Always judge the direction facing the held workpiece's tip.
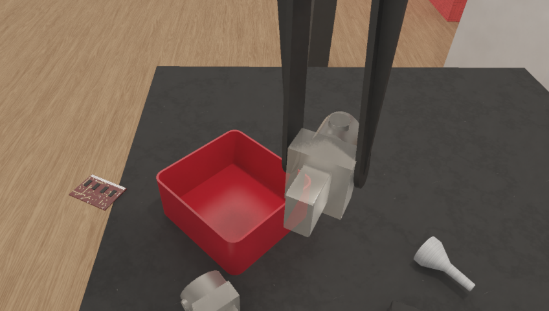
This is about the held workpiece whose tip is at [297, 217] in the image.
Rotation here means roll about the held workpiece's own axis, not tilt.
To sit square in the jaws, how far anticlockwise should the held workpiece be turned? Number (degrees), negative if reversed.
11
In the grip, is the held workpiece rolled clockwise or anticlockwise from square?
Clockwise
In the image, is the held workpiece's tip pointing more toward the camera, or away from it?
Toward
